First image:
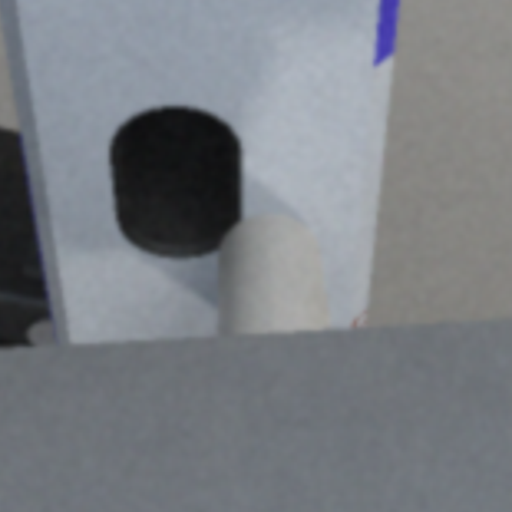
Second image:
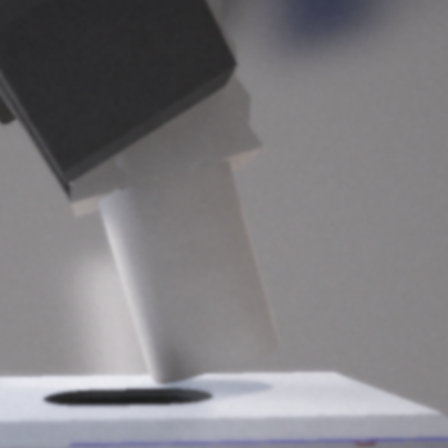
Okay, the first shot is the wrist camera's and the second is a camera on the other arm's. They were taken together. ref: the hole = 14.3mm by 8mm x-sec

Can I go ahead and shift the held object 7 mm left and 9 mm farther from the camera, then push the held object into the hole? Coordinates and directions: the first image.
Not yet. That move goes the wrong way. Swing the held object's tail end 16° farther from the camera, pivoting on its tip. Roll it 3° clockwise, as seen from its tail end. Shift the held object 7 mm left and 9 mm closer to the camera. Then slide it straight in.
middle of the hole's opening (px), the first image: [177, 186]
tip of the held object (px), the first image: [271, 288]
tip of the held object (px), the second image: [216, 364]
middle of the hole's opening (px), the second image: [128, 396]
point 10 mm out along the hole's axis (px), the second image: [126, 287]
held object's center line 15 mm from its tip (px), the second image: [176, 225]
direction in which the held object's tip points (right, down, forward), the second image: [0.29, 0.96, 0.07]
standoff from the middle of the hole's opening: 2 mm
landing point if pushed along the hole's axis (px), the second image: [216, 383]
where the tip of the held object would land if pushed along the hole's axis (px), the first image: [270, 268]

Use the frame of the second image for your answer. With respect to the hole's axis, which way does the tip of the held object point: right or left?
right
